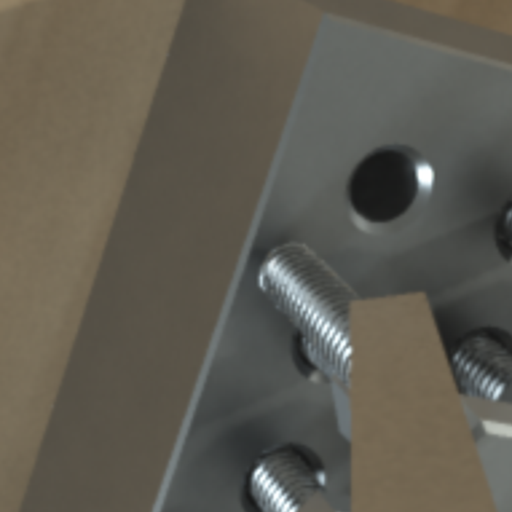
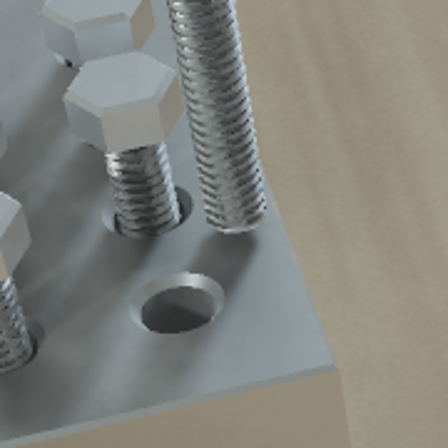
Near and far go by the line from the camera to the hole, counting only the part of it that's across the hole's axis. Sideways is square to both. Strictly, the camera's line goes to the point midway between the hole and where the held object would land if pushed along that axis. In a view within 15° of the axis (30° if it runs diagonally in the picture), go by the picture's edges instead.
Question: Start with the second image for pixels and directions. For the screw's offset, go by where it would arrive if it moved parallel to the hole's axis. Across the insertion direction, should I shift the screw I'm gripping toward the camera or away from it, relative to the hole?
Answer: I should shift it toward the camera.
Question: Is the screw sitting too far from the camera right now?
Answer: Yes
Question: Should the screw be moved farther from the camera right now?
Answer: No
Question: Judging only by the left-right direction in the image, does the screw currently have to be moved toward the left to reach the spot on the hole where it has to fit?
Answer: Yes
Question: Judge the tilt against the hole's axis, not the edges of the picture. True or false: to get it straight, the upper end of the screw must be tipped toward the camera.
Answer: True
